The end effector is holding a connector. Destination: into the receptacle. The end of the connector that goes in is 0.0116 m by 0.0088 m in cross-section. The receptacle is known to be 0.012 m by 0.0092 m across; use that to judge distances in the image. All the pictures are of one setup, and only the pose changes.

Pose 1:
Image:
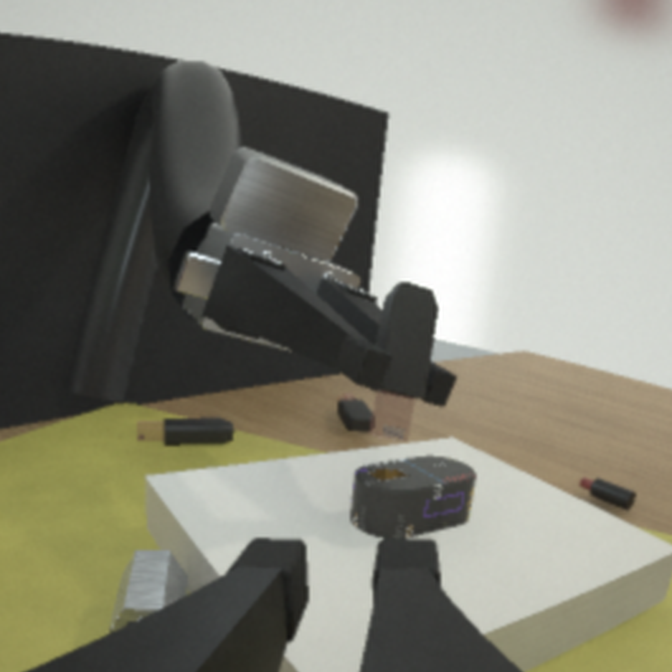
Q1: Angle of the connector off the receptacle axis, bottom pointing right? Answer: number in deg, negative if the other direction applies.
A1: -3

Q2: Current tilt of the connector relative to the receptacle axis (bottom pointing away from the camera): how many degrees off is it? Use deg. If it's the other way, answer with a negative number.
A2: -20

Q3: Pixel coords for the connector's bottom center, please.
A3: [388, 438]

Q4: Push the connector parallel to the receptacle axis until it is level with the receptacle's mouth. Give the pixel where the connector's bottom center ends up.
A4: [384, 472]

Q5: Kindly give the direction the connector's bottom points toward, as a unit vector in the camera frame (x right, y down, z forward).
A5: [-0.17, 0.98, -0.03]

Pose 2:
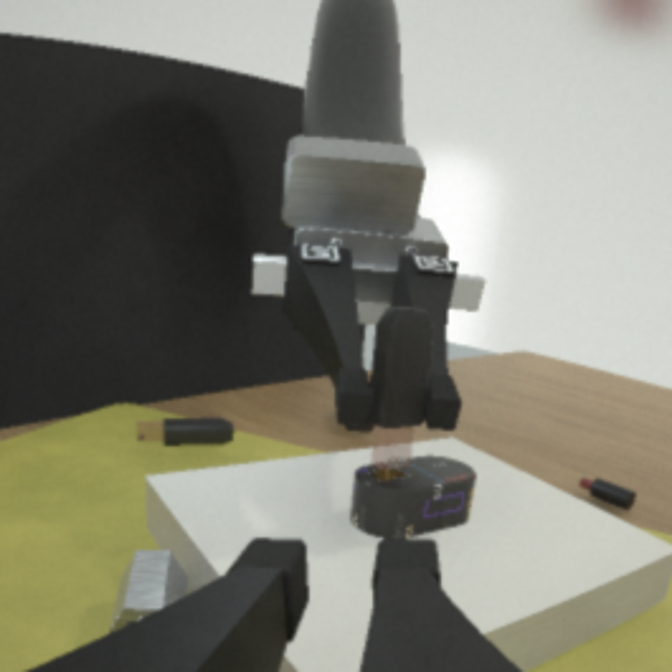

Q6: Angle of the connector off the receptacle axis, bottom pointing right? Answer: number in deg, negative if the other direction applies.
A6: 0

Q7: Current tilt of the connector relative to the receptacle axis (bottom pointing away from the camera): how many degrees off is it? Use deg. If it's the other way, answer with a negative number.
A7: -2

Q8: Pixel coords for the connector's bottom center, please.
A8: [390, 465]

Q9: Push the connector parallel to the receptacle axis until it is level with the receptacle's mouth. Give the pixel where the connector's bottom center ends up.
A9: [389, 475]

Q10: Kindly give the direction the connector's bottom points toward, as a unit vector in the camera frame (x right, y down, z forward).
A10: [-0.10, 0.96, 0.28]

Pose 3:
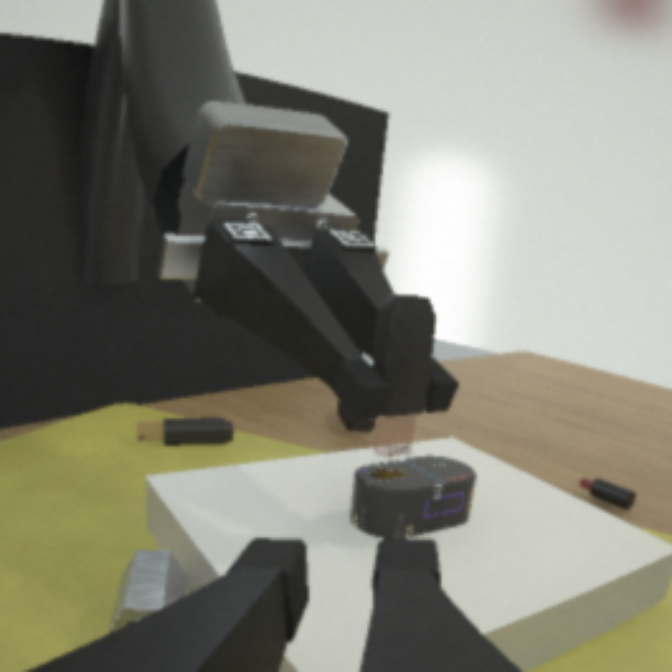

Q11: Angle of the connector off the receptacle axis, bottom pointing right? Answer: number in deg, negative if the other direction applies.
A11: 0

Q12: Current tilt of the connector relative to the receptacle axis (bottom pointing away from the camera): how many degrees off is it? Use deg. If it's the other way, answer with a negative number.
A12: 0

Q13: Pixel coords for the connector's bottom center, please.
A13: [391, 453]

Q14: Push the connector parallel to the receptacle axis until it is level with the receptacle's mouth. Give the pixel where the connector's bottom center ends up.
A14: [389, 474]

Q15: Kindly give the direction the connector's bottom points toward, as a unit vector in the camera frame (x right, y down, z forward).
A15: [-0.11, 0.94, 0.31]

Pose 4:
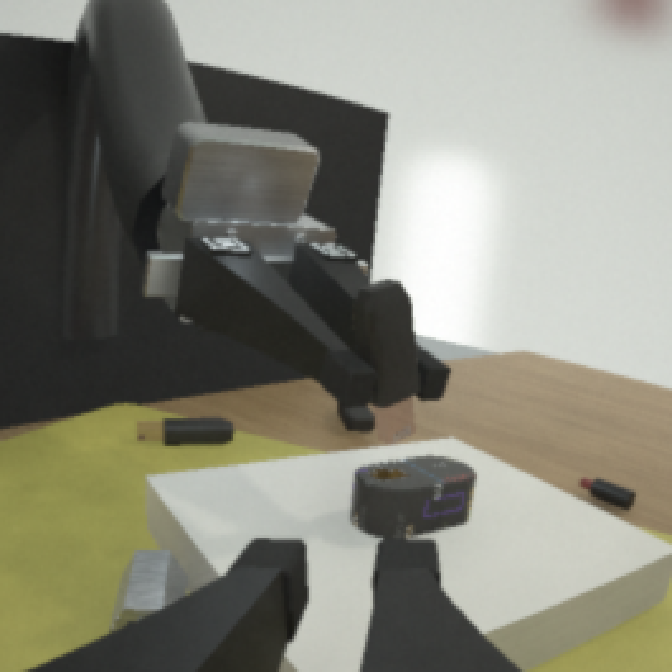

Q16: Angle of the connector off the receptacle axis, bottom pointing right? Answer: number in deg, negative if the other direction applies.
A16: 11

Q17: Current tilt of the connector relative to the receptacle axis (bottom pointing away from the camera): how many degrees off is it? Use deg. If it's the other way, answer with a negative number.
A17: 10

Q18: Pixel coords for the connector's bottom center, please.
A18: [396, 436]

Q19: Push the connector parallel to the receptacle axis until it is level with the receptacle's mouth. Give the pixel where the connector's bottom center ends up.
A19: [392, 470]

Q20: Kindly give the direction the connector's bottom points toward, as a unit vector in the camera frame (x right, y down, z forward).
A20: [0.10, 0.88, 0.46]

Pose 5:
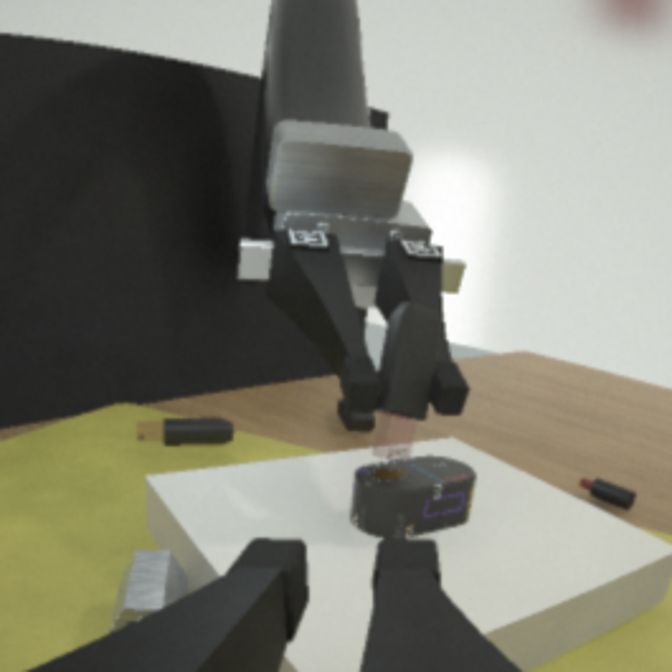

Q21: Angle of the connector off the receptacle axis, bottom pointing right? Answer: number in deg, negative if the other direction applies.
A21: -4

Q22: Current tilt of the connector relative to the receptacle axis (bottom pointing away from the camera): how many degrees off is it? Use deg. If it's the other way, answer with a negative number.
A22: -22

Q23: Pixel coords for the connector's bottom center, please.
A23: [390, 458]

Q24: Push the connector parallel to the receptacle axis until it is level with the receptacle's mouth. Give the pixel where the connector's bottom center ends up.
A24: [388, 474]

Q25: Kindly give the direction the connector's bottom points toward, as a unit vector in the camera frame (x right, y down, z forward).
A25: [-0.18, 0.98, -0.06]

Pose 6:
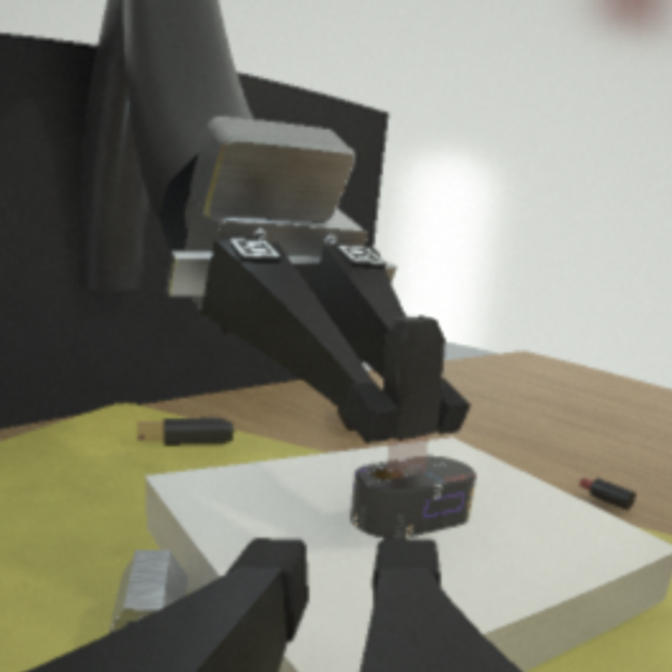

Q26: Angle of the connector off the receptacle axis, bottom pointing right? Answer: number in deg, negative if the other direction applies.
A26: 3

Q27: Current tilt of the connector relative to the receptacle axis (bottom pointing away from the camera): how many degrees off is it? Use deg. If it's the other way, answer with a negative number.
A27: 5

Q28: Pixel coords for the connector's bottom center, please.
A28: [406, 472]

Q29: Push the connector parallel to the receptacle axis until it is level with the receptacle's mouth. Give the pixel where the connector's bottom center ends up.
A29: [405, 476]

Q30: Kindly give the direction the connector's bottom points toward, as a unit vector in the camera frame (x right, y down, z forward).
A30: [-0.06, 0.92, 0.40]

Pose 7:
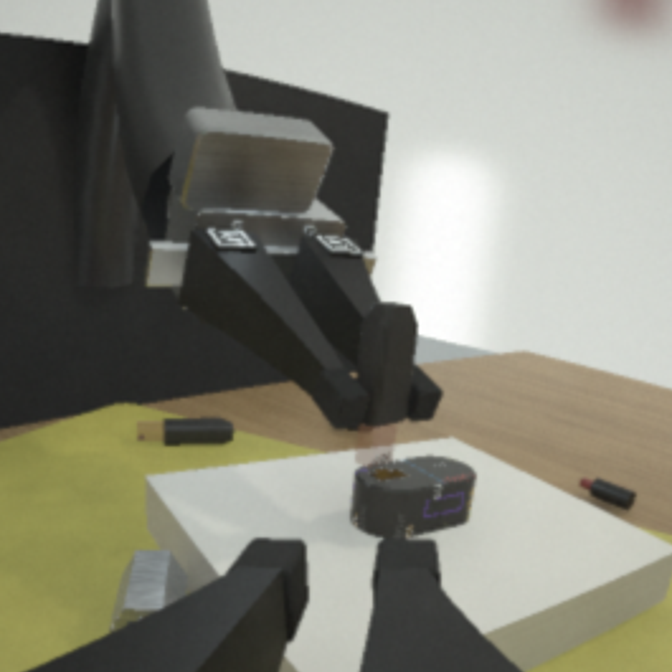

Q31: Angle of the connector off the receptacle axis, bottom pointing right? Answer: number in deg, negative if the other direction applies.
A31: -1

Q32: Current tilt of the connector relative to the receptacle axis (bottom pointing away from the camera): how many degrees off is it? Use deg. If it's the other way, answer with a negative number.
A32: 0

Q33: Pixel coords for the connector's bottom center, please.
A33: [373, 462]

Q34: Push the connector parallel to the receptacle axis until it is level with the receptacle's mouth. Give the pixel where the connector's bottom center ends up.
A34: [372, 475]

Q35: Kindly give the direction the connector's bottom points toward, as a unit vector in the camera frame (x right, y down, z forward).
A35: [-0.12, 0.94, 0.31]

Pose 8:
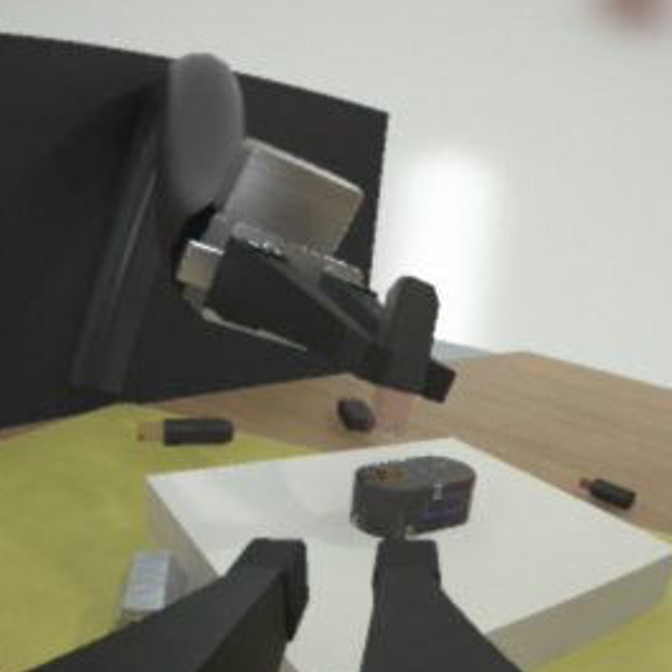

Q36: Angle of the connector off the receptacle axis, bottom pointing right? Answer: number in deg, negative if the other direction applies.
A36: -5

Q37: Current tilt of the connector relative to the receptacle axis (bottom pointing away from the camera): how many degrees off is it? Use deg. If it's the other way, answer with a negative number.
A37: -20

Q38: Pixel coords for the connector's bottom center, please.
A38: [385, 433]

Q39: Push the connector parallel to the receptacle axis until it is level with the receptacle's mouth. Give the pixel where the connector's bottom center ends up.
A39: [381, 474]

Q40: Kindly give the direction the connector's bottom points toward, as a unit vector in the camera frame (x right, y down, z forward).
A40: [-0.20, 0.98, -0.03]
